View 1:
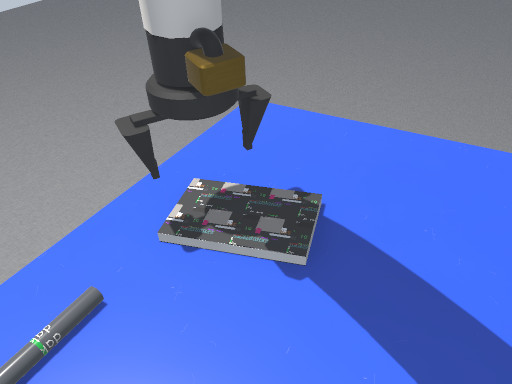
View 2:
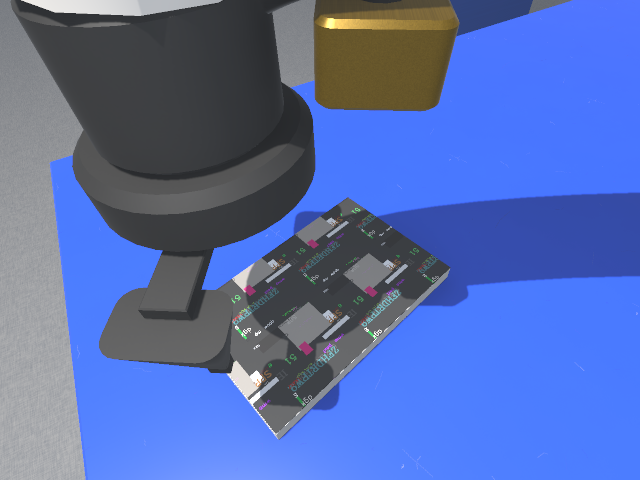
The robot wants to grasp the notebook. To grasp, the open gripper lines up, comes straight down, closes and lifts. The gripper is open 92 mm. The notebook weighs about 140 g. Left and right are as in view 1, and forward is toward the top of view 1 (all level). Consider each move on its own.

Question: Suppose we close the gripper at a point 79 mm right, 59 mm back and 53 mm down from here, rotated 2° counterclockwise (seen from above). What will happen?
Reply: It slips out as the fingers close.

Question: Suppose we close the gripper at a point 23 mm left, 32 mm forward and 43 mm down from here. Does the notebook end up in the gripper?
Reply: No

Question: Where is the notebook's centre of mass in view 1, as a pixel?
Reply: (243, 217)

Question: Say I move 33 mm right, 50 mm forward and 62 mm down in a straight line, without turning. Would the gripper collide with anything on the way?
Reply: Yes.

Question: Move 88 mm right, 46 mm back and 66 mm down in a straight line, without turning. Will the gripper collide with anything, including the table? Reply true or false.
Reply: true
